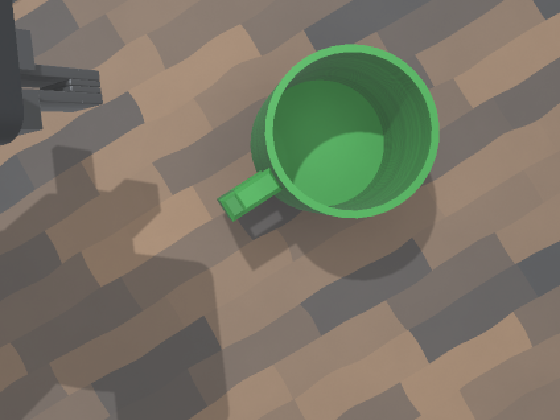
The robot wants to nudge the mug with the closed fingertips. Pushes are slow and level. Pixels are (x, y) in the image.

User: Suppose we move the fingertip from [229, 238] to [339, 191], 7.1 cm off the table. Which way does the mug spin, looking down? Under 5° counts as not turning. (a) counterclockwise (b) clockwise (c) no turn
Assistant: a
